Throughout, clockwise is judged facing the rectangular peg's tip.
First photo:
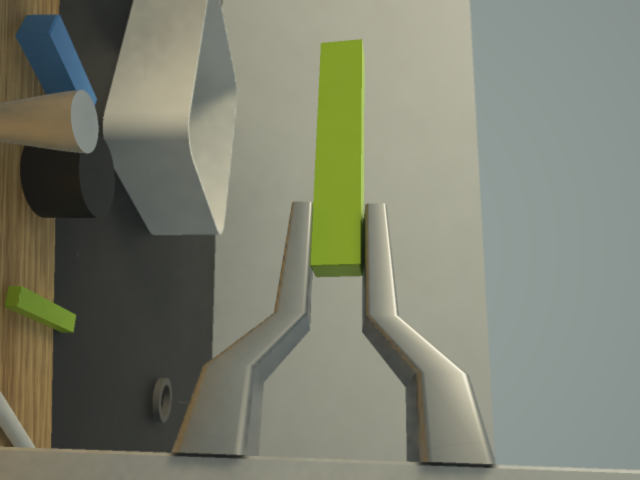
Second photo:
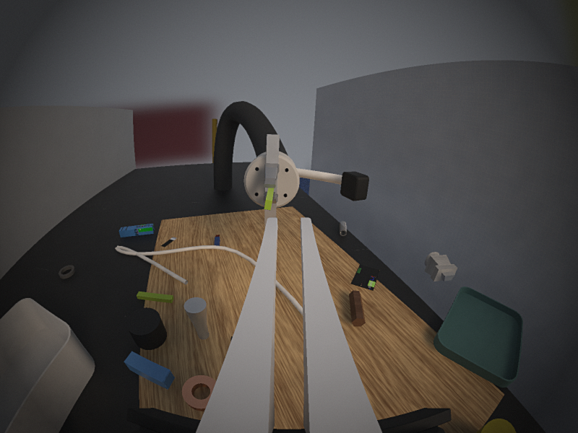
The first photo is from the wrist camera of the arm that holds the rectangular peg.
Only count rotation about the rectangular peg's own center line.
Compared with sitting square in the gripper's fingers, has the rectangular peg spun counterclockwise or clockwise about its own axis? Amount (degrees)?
clockwise, 8.2°
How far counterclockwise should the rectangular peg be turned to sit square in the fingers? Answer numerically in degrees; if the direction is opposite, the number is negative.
8.2
